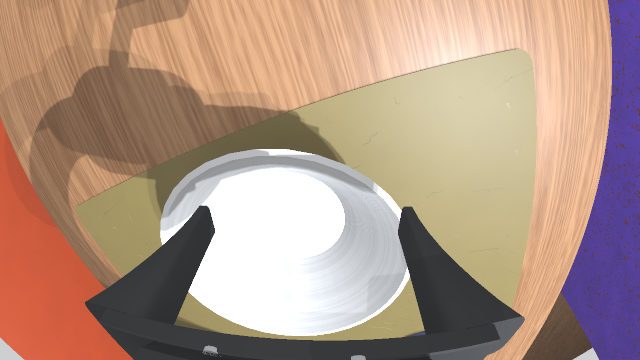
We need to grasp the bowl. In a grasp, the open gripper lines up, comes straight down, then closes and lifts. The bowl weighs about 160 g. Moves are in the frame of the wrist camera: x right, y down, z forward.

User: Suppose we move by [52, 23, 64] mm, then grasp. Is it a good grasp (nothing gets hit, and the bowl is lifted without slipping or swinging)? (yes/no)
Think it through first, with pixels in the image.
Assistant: Open fingertips: [325, 242] and [443, 238]
Their height above the table: 30 mm
Way in: clear.
The fingers overlap it by 26 mm from their tips.
Width at the pads: 20 mm
Once gripped, the pads press on it about 20° from head-on.
Weight: about 160 g
Center of mass: [287, 237], 68 mm horizontally from the middle of where it's gripped
That's more twist than the pads can resist.
Answer: no

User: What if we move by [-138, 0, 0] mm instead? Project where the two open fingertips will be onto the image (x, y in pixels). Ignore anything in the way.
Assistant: [37, 206] and [114, 213]

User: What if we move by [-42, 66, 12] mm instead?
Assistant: [162, 324] and [303, 342]

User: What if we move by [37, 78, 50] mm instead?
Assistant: [303, 325] and [424, 320]

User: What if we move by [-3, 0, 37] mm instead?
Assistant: [231, 210] and [376, 211]

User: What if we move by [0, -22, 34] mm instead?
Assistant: [234, 171] and [382, 171]

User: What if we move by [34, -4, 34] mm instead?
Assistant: [295, 203] and [440, 202]

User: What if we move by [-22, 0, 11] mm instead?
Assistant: [180, 215] and [346, 218]

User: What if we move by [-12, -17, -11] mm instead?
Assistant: [175, 180] and [377, 180]
